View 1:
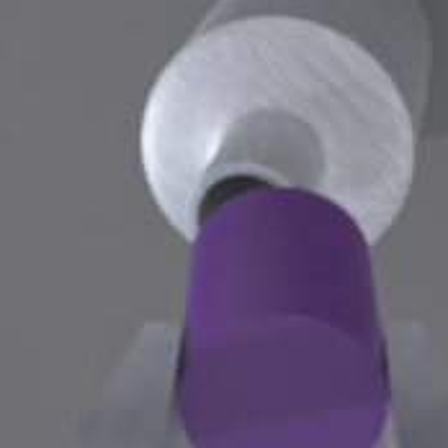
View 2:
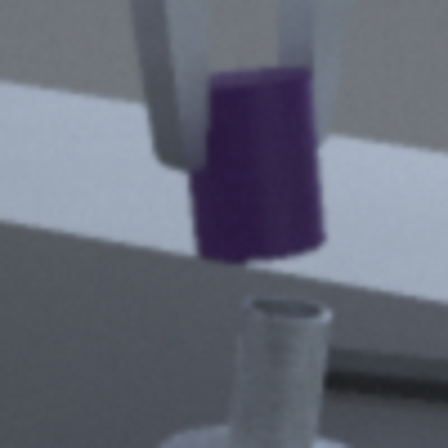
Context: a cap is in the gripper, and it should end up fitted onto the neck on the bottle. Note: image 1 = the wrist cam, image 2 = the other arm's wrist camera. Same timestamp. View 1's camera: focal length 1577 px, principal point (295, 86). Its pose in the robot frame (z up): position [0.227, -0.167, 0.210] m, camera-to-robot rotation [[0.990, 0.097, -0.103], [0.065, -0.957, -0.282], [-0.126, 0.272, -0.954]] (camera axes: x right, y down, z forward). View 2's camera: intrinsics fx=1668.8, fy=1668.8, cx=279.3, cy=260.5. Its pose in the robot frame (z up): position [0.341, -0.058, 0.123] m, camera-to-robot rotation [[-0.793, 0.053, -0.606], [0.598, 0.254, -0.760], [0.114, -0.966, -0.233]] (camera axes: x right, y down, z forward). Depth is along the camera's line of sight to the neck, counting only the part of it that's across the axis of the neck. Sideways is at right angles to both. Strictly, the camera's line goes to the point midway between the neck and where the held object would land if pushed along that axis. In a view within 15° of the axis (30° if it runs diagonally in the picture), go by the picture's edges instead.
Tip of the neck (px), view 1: (244, 220)
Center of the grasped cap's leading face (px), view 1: (279, 264)
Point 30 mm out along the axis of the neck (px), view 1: (186, 350)
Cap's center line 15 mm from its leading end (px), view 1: (282, 354)
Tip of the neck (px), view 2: (286, 307)
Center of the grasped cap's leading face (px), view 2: (261, 248)
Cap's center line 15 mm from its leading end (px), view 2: (249, 133)
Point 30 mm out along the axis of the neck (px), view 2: (313, 82)
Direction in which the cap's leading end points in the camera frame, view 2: [0.09, 0.97, 0.22]
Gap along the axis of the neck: 8.1 mm
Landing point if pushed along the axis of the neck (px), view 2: (254, 308)
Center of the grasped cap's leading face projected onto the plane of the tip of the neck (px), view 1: (291, 233)
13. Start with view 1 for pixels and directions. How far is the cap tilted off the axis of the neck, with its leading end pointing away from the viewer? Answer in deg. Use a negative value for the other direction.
-4.6
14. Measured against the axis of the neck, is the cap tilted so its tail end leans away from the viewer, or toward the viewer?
Away
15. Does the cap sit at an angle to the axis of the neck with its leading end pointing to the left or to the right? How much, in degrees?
Left, 10.9°
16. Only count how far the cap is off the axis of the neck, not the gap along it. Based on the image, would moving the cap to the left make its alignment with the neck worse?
No
